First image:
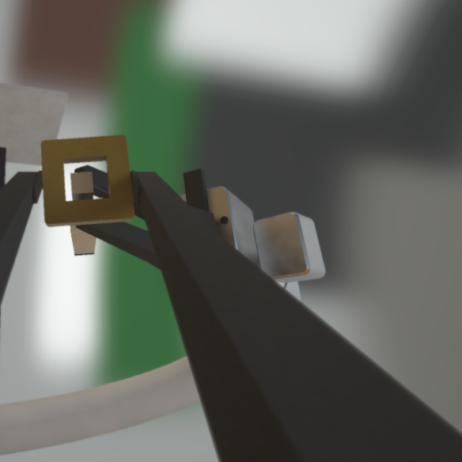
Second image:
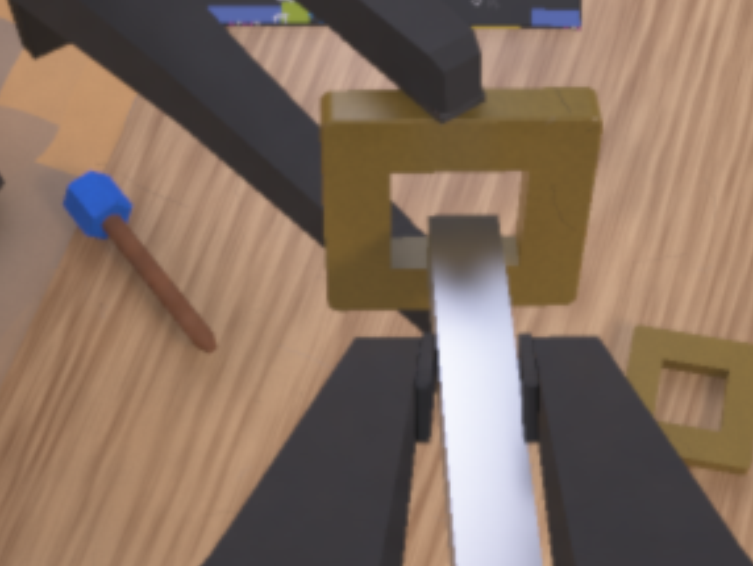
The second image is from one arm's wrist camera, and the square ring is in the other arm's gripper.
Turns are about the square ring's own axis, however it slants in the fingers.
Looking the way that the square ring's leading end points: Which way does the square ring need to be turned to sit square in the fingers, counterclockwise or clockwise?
Clockwise
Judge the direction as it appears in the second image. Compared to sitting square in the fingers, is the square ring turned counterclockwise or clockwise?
Clockwise
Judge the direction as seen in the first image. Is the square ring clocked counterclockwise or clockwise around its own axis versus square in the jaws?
Counterclockwise
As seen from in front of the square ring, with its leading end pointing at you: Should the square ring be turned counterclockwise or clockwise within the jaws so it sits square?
Counterclockwise
